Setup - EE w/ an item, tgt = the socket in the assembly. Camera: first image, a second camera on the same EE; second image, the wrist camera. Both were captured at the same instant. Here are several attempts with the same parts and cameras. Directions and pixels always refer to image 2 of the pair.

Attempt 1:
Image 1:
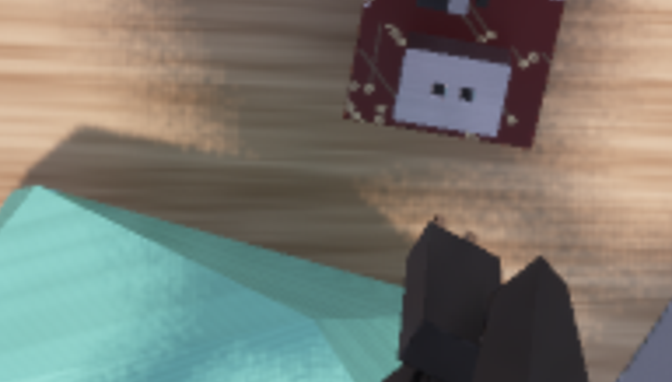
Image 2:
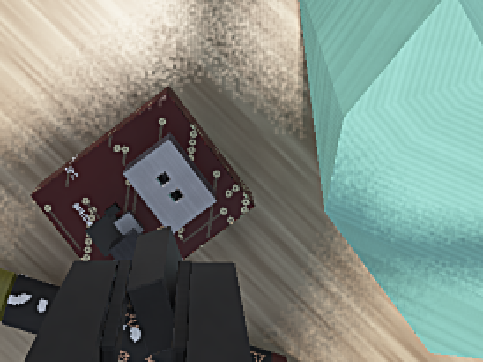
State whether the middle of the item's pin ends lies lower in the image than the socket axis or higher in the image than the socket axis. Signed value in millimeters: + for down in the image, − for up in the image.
-1
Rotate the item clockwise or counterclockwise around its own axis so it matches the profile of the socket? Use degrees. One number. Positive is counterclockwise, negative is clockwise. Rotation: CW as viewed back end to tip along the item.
19
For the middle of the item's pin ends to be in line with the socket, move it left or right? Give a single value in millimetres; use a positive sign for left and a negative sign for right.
1
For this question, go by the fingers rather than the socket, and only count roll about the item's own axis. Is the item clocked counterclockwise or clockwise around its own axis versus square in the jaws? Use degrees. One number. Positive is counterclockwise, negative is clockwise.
19
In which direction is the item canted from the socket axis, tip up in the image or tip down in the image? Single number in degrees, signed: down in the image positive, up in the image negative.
-2
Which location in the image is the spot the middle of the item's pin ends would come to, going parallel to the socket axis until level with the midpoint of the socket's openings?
(174, 184)
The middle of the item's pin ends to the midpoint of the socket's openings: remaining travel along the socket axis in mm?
52 mm

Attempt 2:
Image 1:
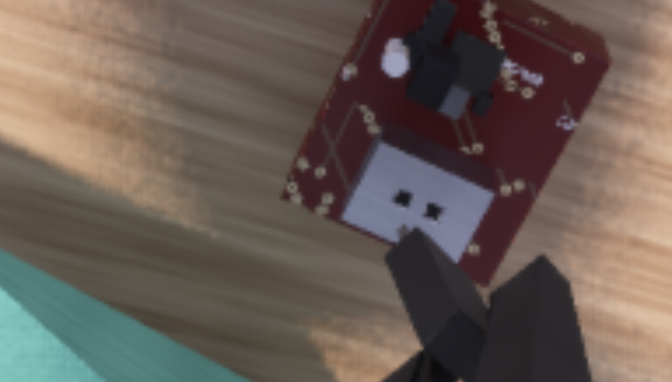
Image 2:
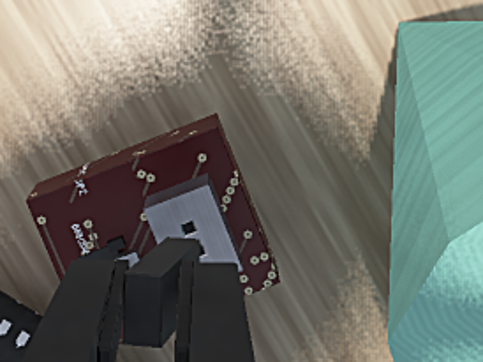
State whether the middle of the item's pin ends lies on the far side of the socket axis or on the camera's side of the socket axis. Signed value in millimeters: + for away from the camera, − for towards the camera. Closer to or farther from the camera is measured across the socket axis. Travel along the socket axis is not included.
0
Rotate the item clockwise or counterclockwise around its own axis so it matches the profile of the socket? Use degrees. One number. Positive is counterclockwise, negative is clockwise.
23
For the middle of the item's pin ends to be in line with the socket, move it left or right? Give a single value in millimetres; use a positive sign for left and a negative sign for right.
0
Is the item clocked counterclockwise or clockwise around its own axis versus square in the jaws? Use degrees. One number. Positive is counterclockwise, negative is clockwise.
-1
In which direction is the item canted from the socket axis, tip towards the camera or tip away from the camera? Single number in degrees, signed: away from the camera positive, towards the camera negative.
5
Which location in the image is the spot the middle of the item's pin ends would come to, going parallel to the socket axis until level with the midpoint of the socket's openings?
(194, 238)
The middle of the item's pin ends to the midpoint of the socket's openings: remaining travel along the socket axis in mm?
12 mm

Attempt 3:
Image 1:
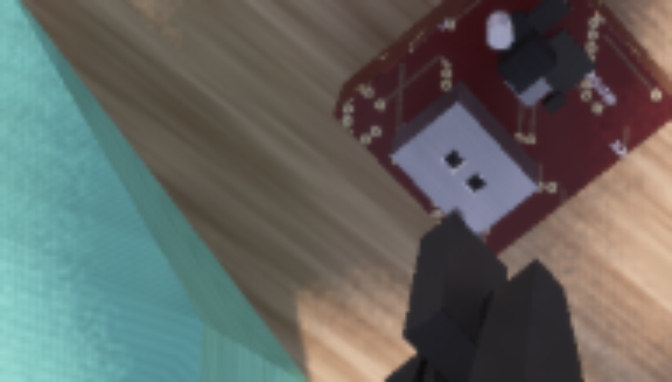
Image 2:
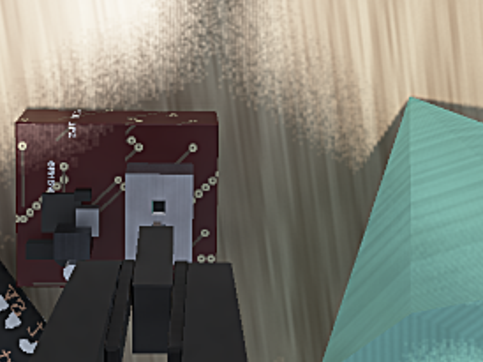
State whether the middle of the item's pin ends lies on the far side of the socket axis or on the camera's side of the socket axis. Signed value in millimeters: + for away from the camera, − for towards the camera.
-1
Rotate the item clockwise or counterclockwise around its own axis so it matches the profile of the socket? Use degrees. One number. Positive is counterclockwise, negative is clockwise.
0
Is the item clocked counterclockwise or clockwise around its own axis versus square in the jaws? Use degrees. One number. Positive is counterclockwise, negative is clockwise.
0
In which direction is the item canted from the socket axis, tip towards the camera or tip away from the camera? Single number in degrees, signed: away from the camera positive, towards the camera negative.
-2
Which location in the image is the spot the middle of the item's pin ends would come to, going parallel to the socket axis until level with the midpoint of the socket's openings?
(158, 213)
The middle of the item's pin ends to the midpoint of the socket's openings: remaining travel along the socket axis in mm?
17 mm
